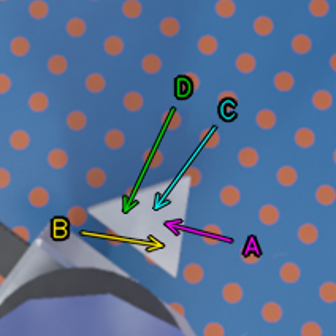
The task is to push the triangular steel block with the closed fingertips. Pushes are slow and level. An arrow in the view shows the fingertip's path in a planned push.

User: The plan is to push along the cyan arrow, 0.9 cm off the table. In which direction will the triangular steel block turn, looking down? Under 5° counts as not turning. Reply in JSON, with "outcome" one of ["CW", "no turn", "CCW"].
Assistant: {"outcome": "CW"}
